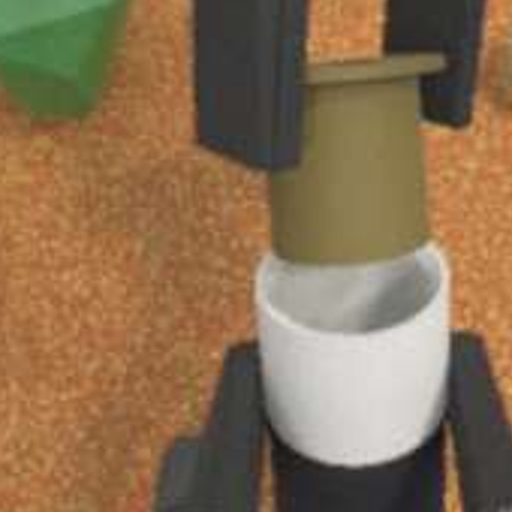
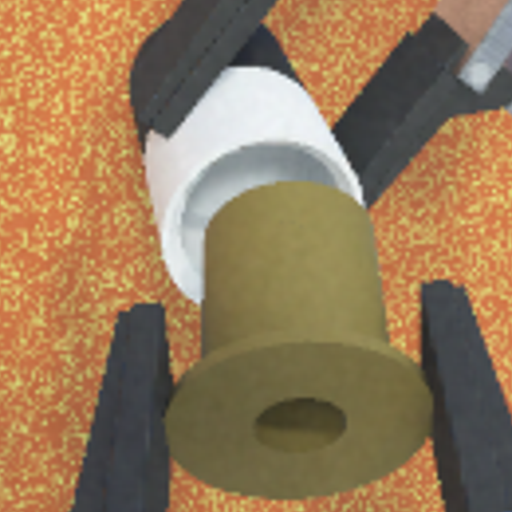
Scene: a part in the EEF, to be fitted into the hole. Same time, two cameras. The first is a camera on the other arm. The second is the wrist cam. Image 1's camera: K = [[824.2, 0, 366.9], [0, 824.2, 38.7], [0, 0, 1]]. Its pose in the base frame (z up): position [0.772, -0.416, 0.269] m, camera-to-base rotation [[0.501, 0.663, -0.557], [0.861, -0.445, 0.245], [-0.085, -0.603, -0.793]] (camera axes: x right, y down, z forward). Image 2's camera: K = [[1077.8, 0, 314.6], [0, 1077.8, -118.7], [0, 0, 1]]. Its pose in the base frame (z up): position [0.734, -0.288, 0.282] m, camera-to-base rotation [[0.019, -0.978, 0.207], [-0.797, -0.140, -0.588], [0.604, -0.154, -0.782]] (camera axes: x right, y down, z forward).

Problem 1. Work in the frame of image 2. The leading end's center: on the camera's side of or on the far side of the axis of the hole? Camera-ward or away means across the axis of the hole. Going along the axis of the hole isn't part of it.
camera's side
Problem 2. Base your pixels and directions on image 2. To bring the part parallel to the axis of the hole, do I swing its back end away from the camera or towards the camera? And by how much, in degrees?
13° towards
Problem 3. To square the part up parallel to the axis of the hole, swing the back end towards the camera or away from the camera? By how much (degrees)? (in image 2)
13° towards
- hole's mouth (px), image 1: (352,273)
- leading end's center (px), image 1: (351,243)
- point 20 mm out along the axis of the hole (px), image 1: (348,180)
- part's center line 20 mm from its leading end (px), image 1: (342,132)
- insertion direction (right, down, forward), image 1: [0.02, 0.94, 0.35]
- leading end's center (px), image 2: (289,240)
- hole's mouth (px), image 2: (265,226)
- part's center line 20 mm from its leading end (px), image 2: (295,348)
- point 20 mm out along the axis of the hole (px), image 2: (292,297)
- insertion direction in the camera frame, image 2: [-0.26, -0.25, 0.93]
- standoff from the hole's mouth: 9.1 mm
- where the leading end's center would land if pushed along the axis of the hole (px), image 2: (277,211)
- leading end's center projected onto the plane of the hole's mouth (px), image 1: (353,285)
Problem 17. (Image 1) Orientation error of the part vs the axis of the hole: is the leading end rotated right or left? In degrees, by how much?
3° right
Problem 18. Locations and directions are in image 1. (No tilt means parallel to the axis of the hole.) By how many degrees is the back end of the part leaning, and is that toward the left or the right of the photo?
3°, toward the left.
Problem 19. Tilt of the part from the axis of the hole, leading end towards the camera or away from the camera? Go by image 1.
towards
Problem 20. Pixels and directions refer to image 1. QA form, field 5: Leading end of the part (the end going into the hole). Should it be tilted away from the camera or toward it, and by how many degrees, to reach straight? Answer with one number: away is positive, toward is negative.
20°
